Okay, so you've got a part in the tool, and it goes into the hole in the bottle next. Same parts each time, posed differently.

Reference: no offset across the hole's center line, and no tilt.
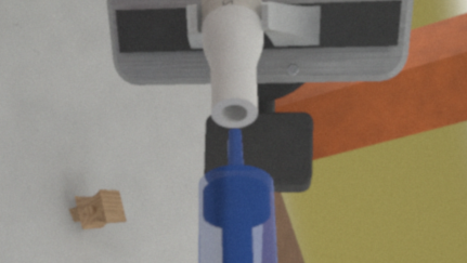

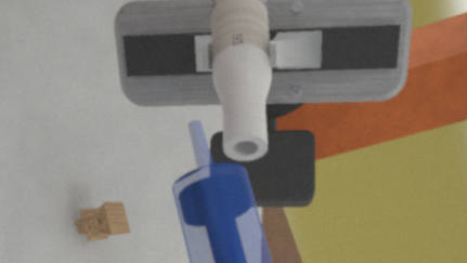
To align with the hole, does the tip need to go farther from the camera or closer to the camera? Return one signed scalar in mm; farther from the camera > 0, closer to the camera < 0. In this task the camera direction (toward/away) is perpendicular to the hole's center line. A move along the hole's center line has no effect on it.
15.2

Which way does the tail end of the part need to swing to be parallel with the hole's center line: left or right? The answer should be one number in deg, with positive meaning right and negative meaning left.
-12.5
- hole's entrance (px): (245, 148)
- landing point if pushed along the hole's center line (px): (194, 114)

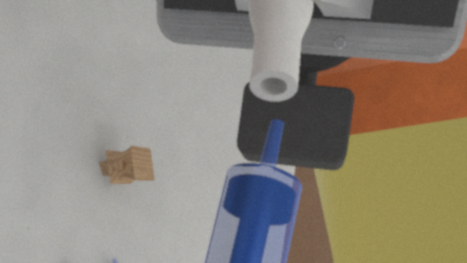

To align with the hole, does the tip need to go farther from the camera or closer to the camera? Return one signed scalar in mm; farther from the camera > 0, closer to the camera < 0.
0.5

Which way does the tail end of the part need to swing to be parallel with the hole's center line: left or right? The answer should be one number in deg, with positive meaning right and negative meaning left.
7.3
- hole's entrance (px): (273, 86)
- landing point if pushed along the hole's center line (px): (280, 85)

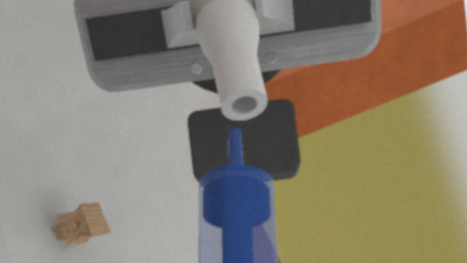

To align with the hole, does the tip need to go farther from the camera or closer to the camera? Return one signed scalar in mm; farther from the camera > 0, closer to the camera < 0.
-0.4

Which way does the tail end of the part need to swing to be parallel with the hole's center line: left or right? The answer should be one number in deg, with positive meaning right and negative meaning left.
8.6
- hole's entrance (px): (244, 105)
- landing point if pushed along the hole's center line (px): (230, 109)

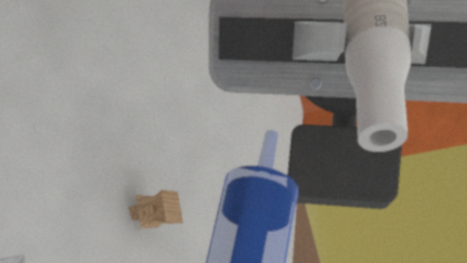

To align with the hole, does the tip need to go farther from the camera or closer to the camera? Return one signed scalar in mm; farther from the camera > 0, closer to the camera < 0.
5.0

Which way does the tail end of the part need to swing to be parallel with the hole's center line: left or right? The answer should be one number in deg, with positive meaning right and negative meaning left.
7.7
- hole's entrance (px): (382, 137)
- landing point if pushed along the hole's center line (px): (271, 132)

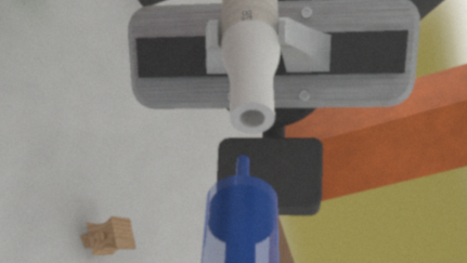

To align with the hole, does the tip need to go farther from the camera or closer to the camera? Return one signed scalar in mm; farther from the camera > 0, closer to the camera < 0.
-6.0

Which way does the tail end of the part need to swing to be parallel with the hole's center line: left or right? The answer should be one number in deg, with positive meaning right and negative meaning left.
1.6
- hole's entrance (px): (252, 118)
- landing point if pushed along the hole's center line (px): (242, 133)
